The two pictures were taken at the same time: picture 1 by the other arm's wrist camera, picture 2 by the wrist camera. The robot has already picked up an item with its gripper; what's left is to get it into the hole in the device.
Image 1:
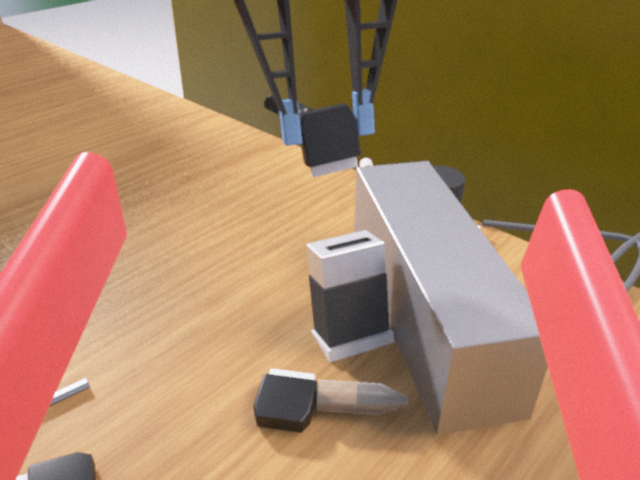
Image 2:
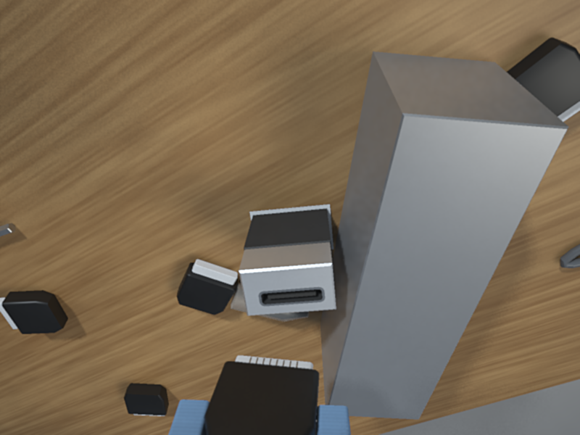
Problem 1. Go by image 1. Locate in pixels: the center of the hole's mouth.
(348, 243)
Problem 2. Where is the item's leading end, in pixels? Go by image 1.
(334, 171)
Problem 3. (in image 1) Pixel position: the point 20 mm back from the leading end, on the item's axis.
(328, 134)
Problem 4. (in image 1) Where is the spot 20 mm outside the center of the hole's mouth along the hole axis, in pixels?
(346, 210)
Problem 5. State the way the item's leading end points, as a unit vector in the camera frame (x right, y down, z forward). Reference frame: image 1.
[0.18, 0.92, 0.36]
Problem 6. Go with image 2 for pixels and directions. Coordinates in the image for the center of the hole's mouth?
(291, 296)
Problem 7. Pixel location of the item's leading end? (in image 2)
(274, 364)
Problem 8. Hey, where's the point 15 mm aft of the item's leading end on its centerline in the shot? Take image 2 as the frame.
(266, 399)
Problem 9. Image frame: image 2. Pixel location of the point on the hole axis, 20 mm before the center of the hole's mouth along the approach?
(290, 327)
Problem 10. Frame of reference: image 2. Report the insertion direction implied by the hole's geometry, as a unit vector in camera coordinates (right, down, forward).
[0.03, -0.40, 0.91]
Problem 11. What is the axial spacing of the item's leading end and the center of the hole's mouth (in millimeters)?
42
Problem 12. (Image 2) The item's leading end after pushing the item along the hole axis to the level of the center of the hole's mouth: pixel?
(281, 291)
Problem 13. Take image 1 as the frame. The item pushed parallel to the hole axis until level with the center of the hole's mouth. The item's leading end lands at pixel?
(340, 243)
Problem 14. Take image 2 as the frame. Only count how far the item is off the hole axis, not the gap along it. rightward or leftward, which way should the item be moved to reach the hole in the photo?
rightward
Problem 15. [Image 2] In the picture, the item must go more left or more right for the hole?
More right
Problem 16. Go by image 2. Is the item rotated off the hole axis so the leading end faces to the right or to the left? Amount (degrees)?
5 degrees right
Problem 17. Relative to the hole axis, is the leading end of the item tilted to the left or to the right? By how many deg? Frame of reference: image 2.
5 degrees right
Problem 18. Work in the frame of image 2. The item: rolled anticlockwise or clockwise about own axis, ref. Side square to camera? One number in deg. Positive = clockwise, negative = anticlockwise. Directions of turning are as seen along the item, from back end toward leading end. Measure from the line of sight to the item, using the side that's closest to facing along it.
-10
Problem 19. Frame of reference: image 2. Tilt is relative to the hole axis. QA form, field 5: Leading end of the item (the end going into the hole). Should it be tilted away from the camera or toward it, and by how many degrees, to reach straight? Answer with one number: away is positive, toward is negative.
-2°
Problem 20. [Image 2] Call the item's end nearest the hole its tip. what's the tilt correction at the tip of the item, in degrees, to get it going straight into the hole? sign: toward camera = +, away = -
+2°
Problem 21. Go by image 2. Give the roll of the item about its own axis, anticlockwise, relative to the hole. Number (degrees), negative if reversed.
-7
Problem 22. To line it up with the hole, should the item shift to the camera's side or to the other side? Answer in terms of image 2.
the other side
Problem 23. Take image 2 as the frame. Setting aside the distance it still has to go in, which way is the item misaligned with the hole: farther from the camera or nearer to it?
Nearer
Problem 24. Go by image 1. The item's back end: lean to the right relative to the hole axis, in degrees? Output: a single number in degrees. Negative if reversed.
-5
